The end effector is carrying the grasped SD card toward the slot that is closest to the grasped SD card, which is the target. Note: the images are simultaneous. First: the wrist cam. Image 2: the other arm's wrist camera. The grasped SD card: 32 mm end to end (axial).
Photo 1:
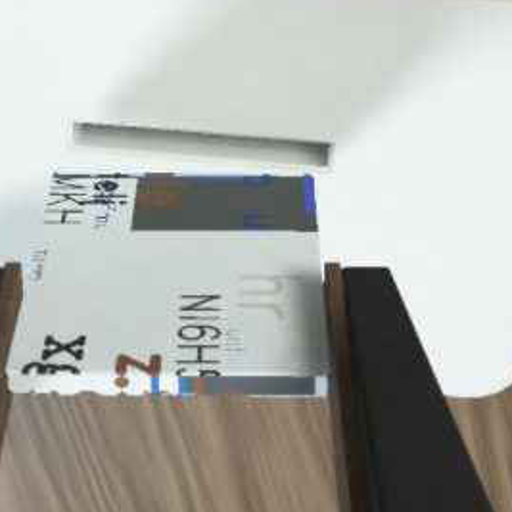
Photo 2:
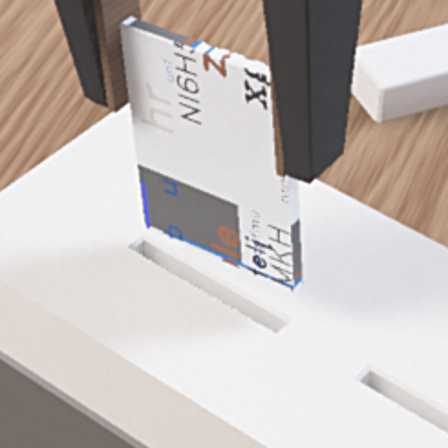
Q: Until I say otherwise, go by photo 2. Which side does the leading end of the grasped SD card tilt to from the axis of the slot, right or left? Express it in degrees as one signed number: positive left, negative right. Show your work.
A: Leading end at (222, 255)
30 mm back along its center line: (205, 61)
If it were straight, that would be at (225, 70)
The difference has a component of 20.0 px left
At about 8.53 px/mm, that's 20.0 / 8.53 = 2.3 mm
Its tail end leans asin(2.3 / 30) = 4° that way, so its leading end points right
Answer: -4
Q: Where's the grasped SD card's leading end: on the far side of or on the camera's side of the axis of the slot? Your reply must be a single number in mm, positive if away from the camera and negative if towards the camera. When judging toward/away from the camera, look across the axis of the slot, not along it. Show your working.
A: Photo 2: leading end at (222, 255), slot at (208, 282)
Photo 1: leading end at (183, 181), slot at (199, 146)
Let g be the gap along the axis, d the offset away from photo 2's camera, and s the offset to the right in photo 2
s ≈ 1.7 mm
In photo 2 it looks 3.5 mm out along the axis: 0.71 g + 0.7 d = 3.5
In photo 1 it looks -0.5 mm across the axis (right is positive): 0.77 d - 0.63 s = -0.5
Solving: g = 4.2 mm, d = 0.7 mm
Answer: 0.7
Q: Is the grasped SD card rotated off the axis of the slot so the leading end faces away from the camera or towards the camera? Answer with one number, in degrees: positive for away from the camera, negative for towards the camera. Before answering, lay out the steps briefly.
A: If it were straight, the grasped SD card would be seen about 46° from end-on
It's seen about 50° from end-on
Its tail end leans 50 - 46 = 4° away from the camera, so its leading end points towards the camera
Answer: -4
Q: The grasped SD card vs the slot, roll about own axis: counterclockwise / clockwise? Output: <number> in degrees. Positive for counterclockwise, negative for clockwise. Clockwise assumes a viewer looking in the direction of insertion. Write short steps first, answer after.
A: Across its leading end, its midline runs from (149, 224) to (298, 288)
Matched to the slot, that would run from (152, 222) to (296, 291)
So it's rolled about 2° counterclockwise
Answer: 2
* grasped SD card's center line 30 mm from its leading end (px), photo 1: (168, 369)
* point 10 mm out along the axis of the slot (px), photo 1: (185, 197)
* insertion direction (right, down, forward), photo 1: [0.11, -0.45, 0.88]
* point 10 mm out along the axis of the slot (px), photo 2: (208, 226)
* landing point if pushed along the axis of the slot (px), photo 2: (221, 278)
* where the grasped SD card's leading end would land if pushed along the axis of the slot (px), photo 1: (189, 161)
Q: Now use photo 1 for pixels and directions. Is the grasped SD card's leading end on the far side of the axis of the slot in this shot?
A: yes
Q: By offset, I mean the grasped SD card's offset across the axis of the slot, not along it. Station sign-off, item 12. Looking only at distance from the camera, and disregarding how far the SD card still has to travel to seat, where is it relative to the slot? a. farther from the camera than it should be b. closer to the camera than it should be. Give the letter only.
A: a
